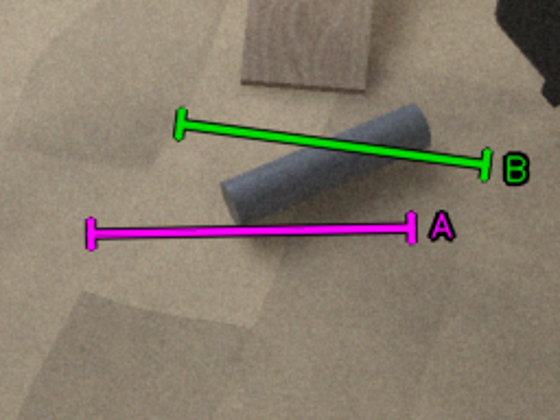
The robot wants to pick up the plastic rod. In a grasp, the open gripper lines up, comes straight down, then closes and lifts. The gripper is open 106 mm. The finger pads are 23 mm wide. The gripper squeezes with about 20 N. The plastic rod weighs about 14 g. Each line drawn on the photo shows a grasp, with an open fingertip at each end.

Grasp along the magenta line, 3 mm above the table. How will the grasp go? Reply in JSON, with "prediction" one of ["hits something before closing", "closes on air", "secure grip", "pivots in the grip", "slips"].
{"prediction": "slips"}
